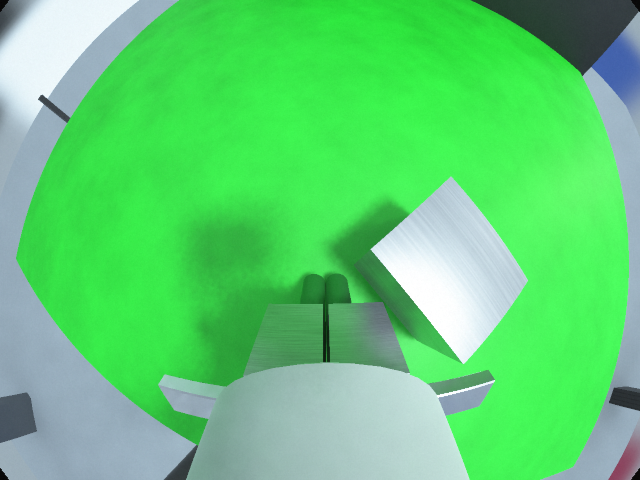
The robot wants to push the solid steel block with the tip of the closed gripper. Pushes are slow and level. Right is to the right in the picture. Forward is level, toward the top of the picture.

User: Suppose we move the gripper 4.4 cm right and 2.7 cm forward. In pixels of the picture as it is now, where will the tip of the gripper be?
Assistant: [398, 238]

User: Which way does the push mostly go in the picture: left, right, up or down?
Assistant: right

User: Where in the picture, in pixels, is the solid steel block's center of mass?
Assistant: [434, 273]

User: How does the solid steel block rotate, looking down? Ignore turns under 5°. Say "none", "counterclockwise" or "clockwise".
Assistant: clockwise

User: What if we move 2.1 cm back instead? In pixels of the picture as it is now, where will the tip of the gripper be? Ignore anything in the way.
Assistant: [325, 321]
